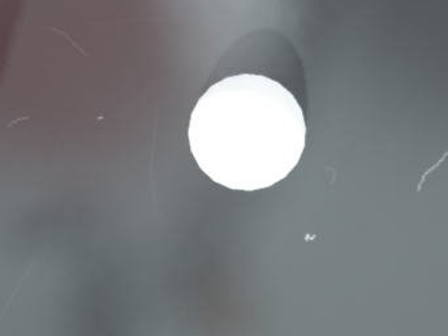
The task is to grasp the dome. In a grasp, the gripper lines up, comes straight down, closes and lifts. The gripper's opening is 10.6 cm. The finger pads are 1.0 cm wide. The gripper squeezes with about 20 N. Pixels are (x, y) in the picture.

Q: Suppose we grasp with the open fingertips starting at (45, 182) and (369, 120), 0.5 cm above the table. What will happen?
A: It's held firmly, and lifts cleanly.
